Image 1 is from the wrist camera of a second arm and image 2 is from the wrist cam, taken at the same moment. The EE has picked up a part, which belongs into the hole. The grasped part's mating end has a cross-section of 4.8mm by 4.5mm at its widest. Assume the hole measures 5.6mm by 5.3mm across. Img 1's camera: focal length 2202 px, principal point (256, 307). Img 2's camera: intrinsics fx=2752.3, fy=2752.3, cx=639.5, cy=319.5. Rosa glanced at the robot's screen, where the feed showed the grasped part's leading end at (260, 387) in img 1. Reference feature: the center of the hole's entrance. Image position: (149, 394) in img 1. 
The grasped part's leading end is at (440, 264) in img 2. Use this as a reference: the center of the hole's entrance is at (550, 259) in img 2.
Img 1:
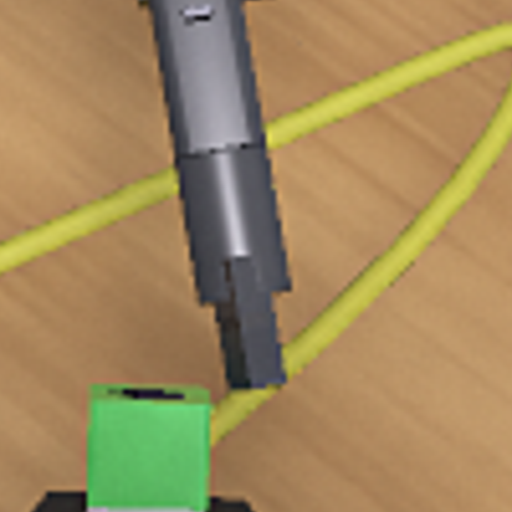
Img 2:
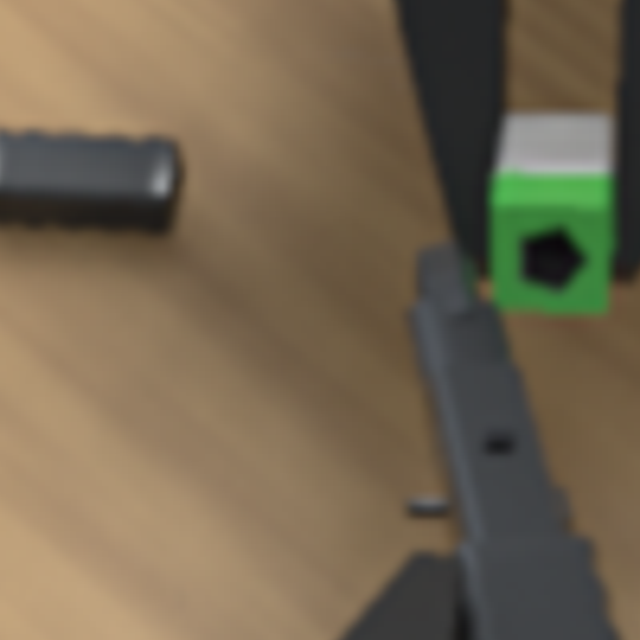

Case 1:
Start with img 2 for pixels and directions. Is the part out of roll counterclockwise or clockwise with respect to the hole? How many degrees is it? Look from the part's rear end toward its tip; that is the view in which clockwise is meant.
clockwise, 2°
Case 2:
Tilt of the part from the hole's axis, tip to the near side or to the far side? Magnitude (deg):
near side, 11°
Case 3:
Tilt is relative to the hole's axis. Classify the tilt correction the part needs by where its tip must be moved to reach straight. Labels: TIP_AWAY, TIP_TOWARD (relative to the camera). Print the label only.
TIP_AWAY
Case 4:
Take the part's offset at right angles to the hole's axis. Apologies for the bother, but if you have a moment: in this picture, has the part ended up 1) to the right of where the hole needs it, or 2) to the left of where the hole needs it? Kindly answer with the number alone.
2
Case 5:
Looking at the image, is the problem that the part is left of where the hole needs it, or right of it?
It's left of it.
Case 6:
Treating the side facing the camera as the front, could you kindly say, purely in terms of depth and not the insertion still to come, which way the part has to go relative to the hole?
Toward the front
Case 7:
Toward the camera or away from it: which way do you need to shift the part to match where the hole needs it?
Toward
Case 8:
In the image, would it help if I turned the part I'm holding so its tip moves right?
Yes
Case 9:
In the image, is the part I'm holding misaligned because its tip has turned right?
No
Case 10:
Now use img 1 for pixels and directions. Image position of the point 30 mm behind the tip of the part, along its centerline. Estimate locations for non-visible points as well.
(196, 8)
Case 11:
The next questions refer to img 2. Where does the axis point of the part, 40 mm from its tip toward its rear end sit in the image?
(521, 591)
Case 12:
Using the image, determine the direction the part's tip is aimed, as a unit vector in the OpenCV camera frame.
[-0.19, -0.55, 0.81]
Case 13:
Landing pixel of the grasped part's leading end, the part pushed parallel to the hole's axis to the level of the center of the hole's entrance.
(441, 260)
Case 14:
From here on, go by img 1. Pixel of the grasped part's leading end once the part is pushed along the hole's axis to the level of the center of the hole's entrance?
(260, 397)
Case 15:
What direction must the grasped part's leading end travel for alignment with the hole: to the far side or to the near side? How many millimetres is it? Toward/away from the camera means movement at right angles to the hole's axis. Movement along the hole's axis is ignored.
near side, 1 mm
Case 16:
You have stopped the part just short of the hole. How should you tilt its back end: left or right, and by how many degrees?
Right, 12°
